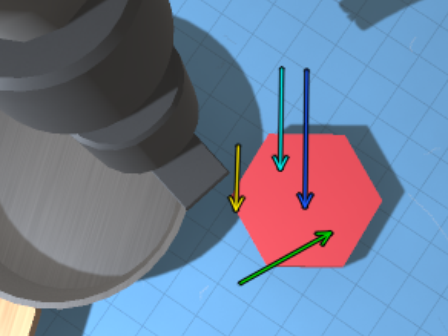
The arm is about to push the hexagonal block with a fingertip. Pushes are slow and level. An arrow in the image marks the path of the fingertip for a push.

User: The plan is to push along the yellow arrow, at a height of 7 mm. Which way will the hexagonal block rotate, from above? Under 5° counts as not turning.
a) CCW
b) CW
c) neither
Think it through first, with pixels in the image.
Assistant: The push goes from [238, 145] to [236, 209].
In the image, it goes mostly down.
The center of mass is at [305, 201].
The push's line passes left of the center of mass.
Pushing down, left of the center of mass, turns it counterclockwise.
Answer: a
